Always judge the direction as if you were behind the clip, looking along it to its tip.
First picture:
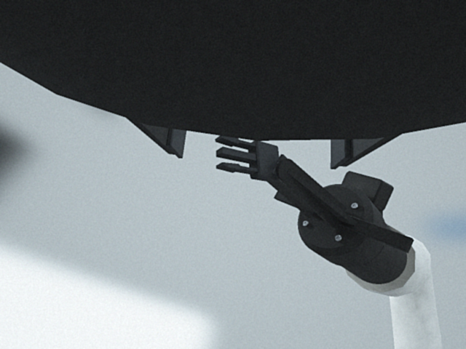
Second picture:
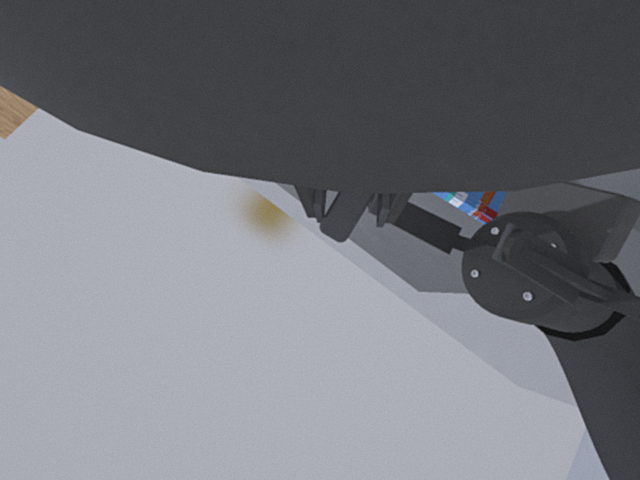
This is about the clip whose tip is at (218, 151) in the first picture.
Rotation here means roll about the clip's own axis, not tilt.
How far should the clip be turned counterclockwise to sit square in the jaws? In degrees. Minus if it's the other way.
27

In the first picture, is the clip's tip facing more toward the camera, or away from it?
toward
